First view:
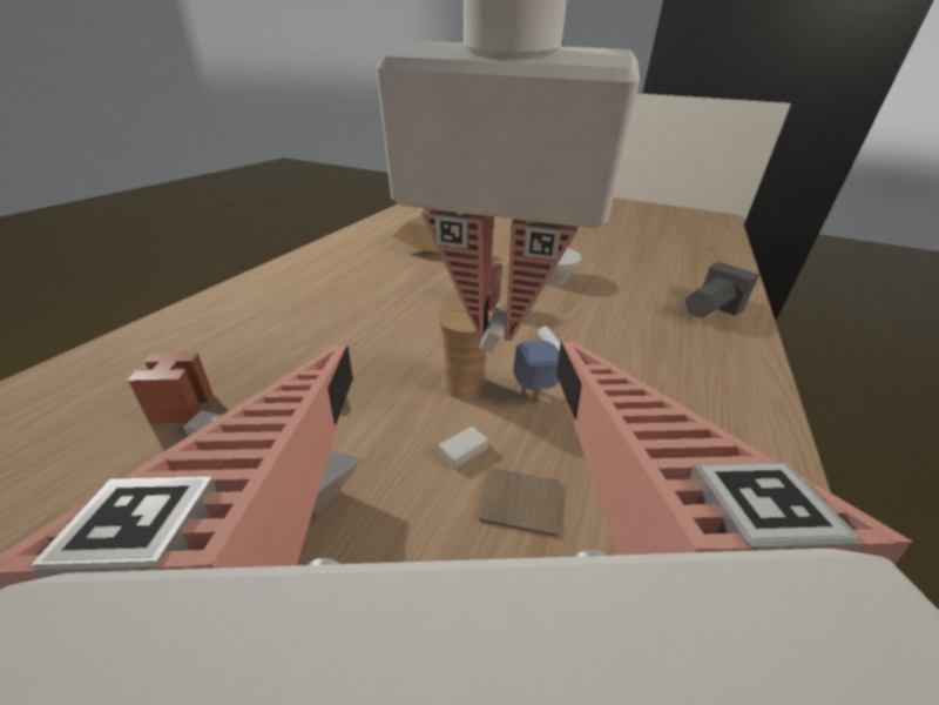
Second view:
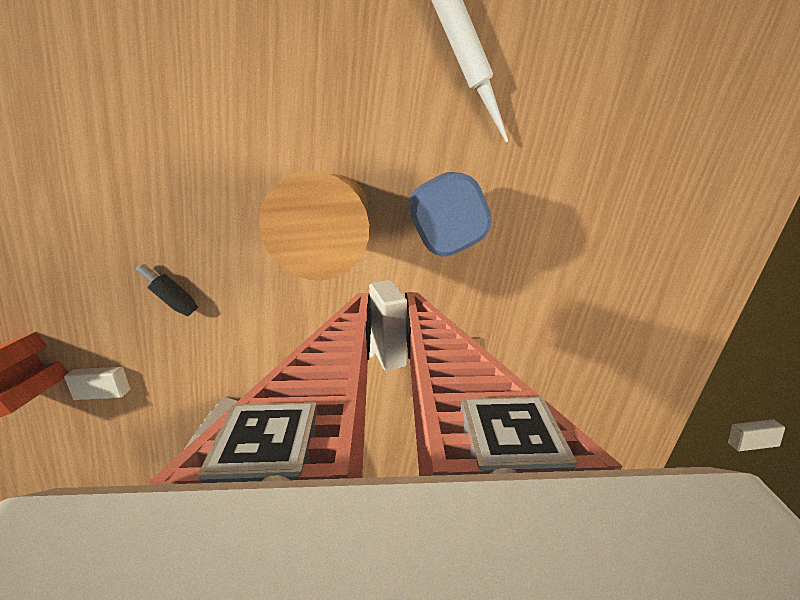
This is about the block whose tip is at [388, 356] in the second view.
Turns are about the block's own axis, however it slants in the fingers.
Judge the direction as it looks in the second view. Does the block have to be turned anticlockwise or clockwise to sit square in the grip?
clockwise

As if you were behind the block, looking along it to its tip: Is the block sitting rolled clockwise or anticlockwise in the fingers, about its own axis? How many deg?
19° anticlockwise

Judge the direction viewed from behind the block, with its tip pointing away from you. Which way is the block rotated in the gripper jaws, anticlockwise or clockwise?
anticlockwise
